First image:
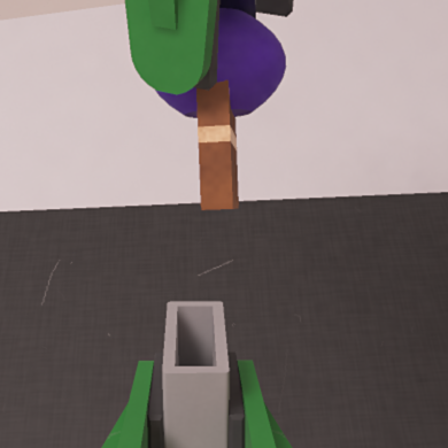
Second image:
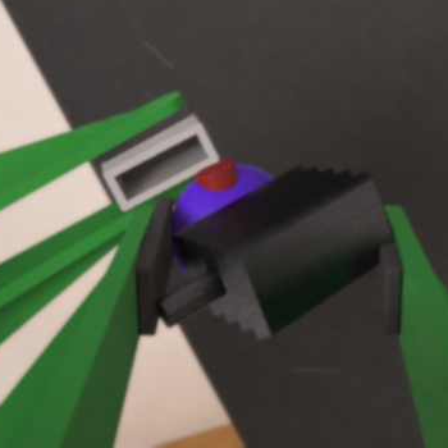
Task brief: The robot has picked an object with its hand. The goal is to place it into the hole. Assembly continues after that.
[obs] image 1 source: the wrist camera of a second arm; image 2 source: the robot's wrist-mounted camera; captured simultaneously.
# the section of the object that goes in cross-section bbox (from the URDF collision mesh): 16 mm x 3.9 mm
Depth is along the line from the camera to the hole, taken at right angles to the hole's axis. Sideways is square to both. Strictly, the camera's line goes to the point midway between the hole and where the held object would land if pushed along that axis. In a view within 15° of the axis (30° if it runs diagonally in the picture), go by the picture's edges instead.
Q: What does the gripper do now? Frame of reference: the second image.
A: Swing the object's rear end 18° to the left and 3° away from the viewer, pivoting on its leading end. Twist it 6° anticlockwise, as seen from its rear end. Shift the object 4 mm toward the viewer. Then push it straight in.
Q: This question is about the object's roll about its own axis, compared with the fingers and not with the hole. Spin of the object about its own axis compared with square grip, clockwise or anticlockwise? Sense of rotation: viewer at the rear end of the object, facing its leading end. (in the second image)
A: anticlockwise
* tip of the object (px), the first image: [221, 209]
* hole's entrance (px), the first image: [195, 333]
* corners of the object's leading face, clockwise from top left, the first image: [201, 210], [212, 209], [238, 208], [232, 208]
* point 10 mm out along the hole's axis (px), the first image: [194, 268]
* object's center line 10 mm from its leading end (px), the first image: [218, 134]
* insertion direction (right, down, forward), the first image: [0.01, 0.95, 0.32]
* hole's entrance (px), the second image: [162, 167]
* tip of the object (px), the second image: [182, 213]
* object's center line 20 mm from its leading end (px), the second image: [235, 228]
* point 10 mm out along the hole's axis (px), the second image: [167, 181]
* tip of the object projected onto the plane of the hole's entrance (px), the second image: [170, 183]
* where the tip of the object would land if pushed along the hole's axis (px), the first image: [221, 333]
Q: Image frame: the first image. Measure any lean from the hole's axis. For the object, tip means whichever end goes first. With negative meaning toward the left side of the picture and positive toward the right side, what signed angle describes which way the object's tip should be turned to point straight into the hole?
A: -2°
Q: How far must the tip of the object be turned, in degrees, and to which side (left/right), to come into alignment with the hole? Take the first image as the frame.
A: 2 degrees, left
